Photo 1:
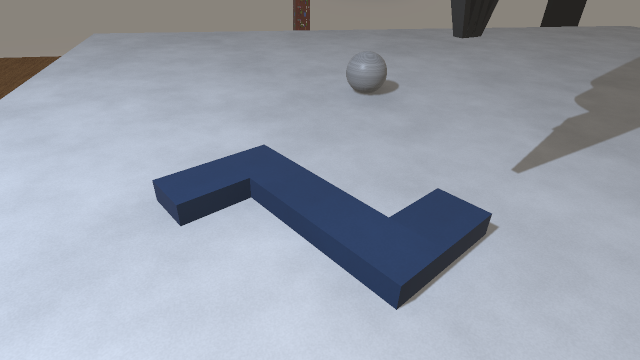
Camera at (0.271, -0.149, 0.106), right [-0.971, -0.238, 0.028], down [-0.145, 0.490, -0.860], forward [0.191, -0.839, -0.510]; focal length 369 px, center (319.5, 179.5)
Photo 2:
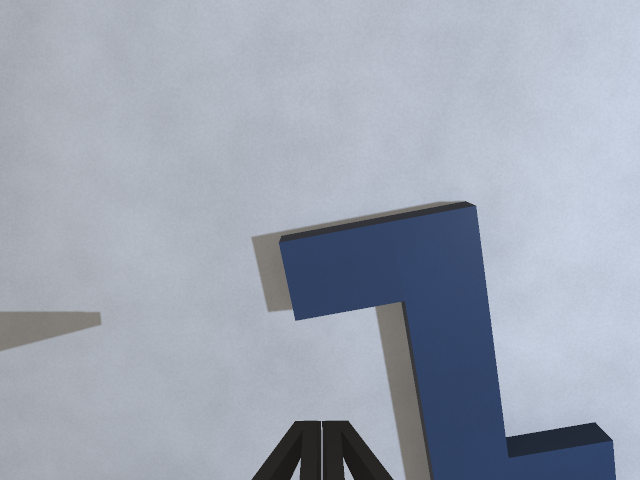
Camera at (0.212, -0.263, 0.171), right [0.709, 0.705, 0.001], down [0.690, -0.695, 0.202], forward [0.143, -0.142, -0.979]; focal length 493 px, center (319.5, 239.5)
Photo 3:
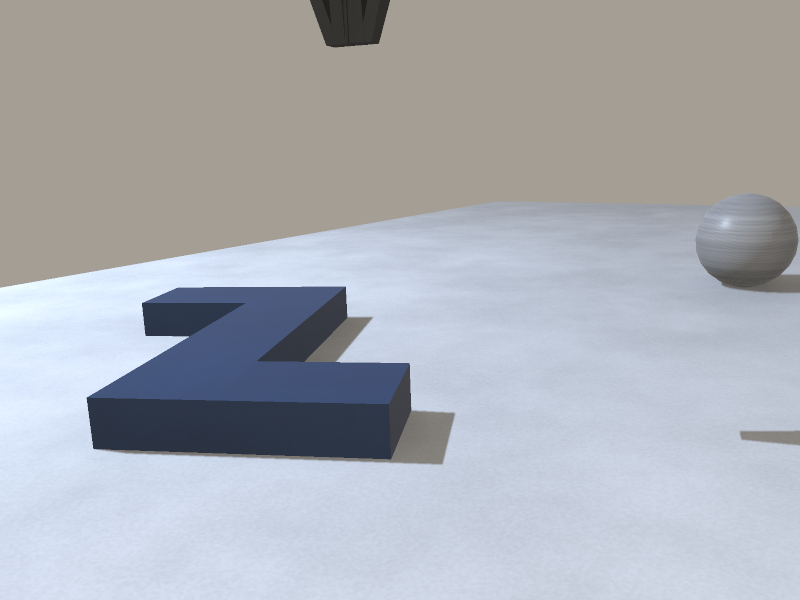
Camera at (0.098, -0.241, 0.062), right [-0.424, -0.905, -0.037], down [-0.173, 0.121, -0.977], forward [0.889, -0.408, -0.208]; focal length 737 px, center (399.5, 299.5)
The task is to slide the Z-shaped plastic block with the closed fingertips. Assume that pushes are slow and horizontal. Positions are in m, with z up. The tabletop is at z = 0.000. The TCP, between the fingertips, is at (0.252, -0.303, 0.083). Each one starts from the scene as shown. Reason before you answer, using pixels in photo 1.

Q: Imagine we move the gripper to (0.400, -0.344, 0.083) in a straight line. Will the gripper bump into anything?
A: Path of the gripper's tip: (467, 36) to (172, 4)
Height above the table: 0.083 m to 0.083 m
Nothing is in the way.
Answer: No.

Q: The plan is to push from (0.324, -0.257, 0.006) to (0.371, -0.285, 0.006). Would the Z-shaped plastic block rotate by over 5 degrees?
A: Center of mass: (313, 206)
Path: (249, 240) to (185, 189)
Looking along the push, its line passes 0.037 m left of the center of mass.
Pushing on the left turns it clockwise.
Answer: Yes.
